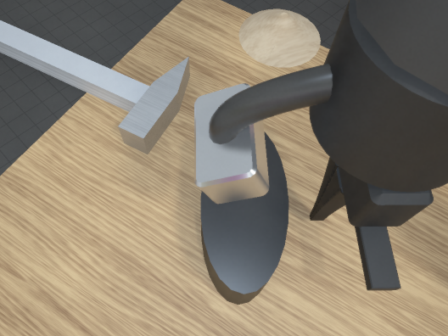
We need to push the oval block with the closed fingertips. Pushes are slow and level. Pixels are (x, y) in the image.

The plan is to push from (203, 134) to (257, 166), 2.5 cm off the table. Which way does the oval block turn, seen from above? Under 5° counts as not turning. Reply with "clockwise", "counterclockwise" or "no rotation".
clockwise
